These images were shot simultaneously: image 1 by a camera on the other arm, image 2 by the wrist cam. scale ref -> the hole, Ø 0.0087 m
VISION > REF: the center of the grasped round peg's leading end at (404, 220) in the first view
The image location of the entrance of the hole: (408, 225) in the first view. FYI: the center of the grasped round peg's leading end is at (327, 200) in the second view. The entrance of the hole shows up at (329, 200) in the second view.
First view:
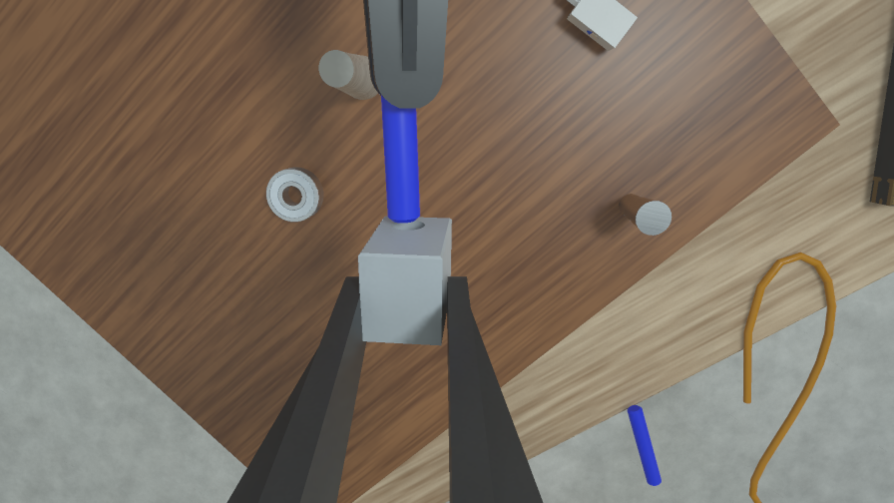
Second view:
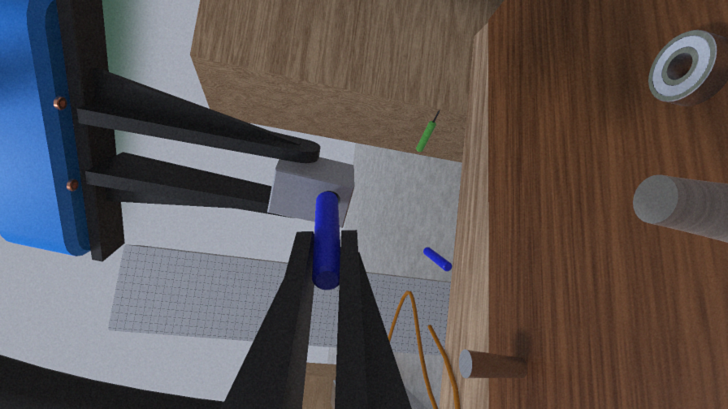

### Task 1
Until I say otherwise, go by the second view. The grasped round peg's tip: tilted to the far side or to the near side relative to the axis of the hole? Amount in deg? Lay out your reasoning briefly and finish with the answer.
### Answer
If it were straight, the grasped round peg would be seen about 27° from end-on
It's seen about 25° from end-on
Its tail end leans 27 - 25 = 2° to the near side, so its tip points to the far side
So: 2 degrees to the far side

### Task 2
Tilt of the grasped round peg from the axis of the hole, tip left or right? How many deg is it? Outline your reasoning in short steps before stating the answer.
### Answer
Tip at (327, 200)
50 mm back along its center line: (327, 279)
If it were straight, that would be at (318, 283)
The difference has a component of 8.0 px right
At about 3.69 px/mm, that's 8.0 / 3.69 = 2.2 mm
Its tail end leans asin(2.2 / 50) = 3° that way, so its tip points left
So: 3 degrees left

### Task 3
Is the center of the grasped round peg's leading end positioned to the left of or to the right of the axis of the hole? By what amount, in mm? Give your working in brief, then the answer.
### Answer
Tip at (327, 200), hole at (329, 200)
Gap along the axis ≈ 1.6 mm
Pushed straight in, it lands at (327, 198)
Its miss has a component of 2.2 px left
Scale that way ≈ 2.62 px/mm
Offset = 2.2 / 2.62 = 0.8 mm
So: 0.8 mm left

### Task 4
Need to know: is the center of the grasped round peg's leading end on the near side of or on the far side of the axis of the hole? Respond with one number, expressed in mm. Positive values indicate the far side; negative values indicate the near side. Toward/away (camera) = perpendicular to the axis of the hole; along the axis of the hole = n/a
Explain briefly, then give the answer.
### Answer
The second view: tip at (327, 200), hole at (329, 200)
The first view: tip at (404, 220), hole at (408, 225)
Let g be the gap along the axis, d the offset away from the second view's camera, and s the offset to the right in the second view
s ≈ -0.8 mm
In the second view it looks -0.2 mm out along the axis: 0.46 g + 0.89 d + 0.01 s = -0.2
In the first view it looks 1.3 mm out along the axis: 0.95 g + 0.3 s = 1.3
Solving: g = 1.6 mm, d = -1.1 mm
So: -1.1

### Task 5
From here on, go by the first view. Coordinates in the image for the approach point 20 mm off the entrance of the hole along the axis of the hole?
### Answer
(407, 147)

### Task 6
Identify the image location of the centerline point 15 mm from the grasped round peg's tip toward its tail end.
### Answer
(401, 161)

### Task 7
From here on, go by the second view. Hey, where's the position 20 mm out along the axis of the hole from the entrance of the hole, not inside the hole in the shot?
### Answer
(326, 227)

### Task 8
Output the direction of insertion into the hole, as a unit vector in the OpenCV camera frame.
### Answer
[-0.02, -0.46, 0.89]

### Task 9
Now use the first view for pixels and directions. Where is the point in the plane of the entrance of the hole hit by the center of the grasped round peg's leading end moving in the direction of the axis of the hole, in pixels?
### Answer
(404, 226)
